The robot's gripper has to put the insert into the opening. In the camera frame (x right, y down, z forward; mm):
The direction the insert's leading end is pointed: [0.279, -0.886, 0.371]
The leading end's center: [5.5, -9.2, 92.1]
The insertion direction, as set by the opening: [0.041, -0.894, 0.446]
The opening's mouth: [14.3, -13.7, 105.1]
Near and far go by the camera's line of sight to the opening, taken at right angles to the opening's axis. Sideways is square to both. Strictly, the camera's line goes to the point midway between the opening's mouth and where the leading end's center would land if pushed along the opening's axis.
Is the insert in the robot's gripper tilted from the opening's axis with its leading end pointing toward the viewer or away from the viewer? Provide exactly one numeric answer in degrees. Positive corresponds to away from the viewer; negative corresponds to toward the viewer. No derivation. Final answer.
-2

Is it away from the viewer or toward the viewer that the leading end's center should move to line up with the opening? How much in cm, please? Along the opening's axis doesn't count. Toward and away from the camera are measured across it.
1.04 cm away

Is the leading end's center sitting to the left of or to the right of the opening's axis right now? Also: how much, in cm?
0.75 cm left

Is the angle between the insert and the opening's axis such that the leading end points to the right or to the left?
Right
